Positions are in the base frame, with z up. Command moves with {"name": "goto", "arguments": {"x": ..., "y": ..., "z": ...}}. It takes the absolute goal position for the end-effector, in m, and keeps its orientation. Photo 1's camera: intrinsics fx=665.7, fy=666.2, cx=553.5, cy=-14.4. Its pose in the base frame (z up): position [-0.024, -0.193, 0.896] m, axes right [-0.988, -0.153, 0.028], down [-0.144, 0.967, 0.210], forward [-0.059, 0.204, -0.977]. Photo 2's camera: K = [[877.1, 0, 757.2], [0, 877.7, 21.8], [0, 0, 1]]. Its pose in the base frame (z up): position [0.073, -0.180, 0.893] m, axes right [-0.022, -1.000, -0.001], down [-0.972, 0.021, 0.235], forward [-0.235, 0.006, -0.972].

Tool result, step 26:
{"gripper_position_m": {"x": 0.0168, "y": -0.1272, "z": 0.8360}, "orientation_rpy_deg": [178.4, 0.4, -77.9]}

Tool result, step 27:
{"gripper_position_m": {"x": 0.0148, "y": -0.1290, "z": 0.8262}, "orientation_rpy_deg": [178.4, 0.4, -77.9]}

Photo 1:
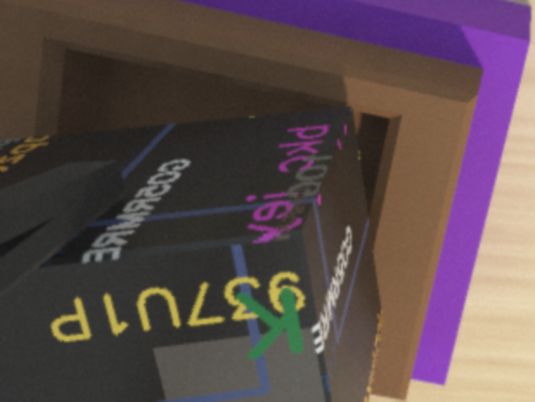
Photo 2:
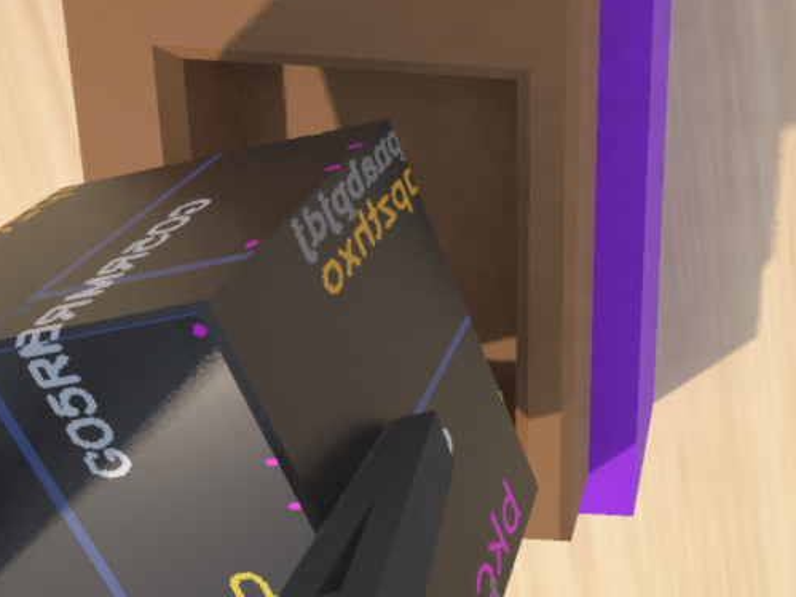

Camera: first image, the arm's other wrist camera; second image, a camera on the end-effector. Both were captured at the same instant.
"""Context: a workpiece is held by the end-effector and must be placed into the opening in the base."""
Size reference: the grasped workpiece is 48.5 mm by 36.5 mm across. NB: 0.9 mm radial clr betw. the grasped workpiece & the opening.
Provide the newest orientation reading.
[178.4, 0.4, -77.9]
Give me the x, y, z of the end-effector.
{"x": 0.0148, "y": -0.1290, "z": 0.8262}
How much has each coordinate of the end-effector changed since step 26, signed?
{"x": -0.0020, "y": -0.0018, "z": -0.0098}
